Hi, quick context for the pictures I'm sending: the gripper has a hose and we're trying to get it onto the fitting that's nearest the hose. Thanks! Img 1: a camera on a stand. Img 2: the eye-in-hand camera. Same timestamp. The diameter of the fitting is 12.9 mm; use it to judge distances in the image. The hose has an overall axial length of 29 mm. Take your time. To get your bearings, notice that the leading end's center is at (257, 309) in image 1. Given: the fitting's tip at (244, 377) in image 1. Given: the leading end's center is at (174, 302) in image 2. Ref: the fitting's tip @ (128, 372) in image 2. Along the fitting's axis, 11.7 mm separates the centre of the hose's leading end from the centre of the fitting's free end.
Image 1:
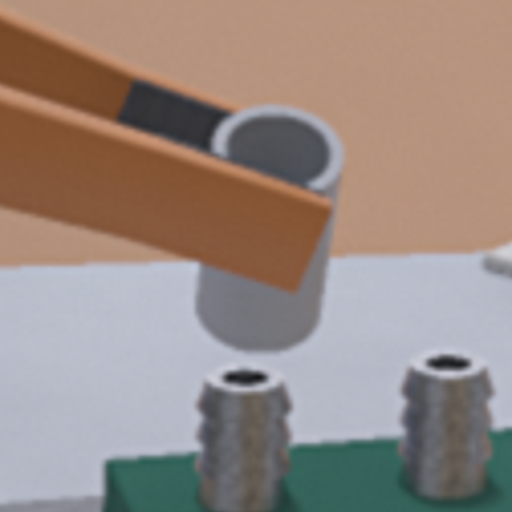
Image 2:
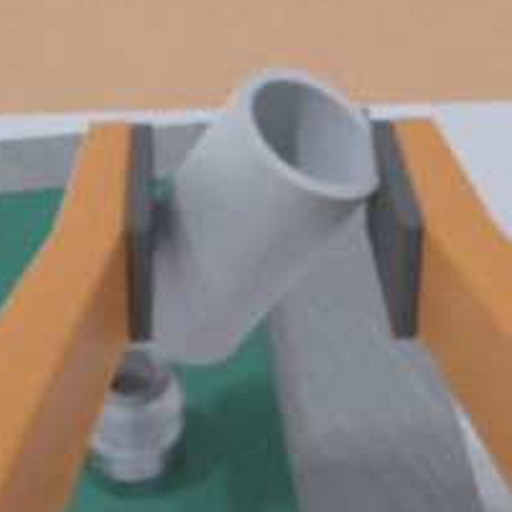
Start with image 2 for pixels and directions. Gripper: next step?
Swing the hose's rear end 27.4° left, pivoting on its leading end. Shift the hose 5.4 mm left and 0.6 mm closer to the camera. Then push it straight on.

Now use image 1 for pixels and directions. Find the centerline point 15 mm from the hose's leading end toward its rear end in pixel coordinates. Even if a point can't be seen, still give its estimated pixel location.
(268, 230)

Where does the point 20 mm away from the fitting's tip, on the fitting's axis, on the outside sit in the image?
(247, 236)

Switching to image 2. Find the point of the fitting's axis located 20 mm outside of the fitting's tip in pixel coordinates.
(121, 260)

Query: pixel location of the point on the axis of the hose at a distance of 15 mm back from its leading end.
(240, 220)

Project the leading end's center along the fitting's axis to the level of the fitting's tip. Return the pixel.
(175, 365)

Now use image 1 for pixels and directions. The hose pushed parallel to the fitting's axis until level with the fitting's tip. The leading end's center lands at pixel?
(256, 392)
